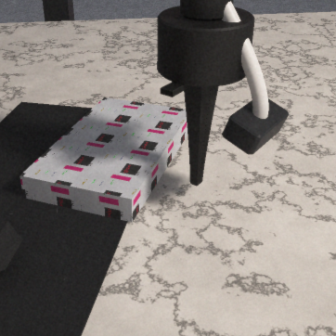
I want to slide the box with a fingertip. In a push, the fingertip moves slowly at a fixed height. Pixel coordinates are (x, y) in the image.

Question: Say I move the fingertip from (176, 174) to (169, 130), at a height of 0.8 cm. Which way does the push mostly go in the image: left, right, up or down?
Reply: up

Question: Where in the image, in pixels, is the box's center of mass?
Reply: (116, 149)

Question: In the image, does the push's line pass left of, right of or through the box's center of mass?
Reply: Right of it

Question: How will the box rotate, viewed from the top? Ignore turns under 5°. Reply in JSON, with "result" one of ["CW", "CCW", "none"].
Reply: {"result": "CCW"}
